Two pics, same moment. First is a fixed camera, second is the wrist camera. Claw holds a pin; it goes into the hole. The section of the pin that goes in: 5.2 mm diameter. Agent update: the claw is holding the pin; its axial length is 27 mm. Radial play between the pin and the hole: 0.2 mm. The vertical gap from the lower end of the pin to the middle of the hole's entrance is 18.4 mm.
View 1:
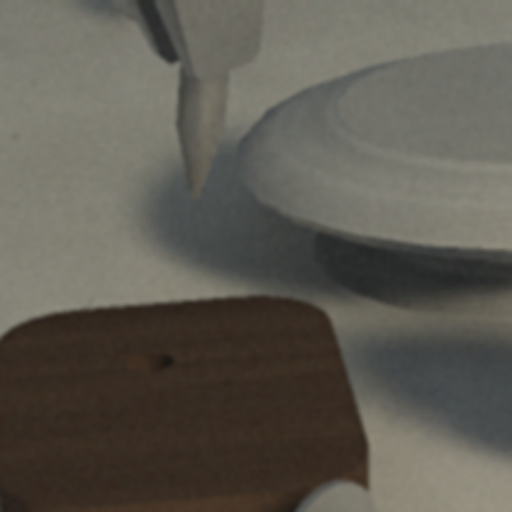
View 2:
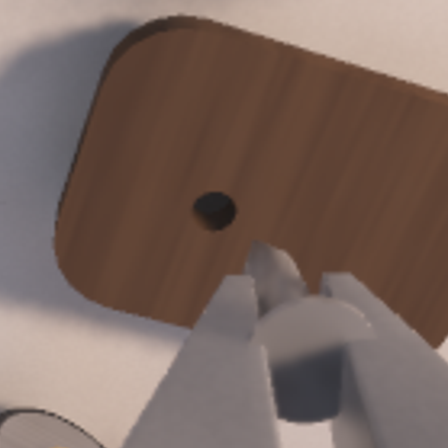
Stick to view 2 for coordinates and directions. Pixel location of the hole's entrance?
(213, 211)

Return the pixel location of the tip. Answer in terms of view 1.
(194, 198)

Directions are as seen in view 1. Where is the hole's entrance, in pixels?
(149, 362)

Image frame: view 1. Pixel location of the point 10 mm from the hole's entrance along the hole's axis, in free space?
(143, 276)

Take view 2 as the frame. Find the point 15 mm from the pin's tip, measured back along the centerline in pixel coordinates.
(283, 302)

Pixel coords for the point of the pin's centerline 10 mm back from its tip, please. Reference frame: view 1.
(201, 105)

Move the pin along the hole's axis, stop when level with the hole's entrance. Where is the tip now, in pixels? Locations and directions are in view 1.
(204, 359)

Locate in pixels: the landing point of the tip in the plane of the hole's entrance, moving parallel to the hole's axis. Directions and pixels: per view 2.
(236, 170)

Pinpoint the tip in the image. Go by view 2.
(255, 243)

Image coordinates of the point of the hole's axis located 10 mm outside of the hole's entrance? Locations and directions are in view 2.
(222, 251)

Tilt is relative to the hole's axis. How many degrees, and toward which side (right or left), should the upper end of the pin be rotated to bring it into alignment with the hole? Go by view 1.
7° to the left

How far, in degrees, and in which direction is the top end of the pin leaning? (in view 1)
7° to the right

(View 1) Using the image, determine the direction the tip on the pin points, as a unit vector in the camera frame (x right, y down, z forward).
[-0.06, 0.84, 0.55]

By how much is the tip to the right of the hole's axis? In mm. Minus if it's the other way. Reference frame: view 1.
6.1

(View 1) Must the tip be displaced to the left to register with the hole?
yes
